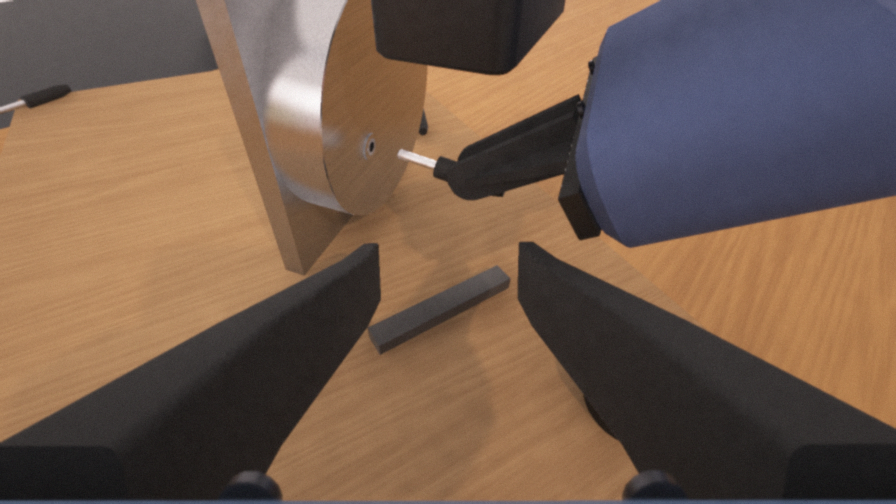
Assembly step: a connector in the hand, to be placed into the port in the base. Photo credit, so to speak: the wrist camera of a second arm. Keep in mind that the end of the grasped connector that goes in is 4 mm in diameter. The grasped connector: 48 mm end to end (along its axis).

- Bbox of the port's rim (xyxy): [369, 141, 374, 152]
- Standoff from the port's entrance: 13 mm
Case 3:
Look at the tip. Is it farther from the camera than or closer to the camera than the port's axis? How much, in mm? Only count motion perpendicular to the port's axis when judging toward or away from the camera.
0 mm
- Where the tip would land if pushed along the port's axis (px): [371, 146]
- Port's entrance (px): [371, 146]
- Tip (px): [399, 153]
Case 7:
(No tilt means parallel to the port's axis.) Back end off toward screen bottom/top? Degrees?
Toward screen bottom, 5°
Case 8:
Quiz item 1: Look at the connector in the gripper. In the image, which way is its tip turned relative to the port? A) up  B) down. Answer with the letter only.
A
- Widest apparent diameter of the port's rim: 11 px
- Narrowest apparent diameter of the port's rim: 4 px
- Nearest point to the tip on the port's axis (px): [399, 153]
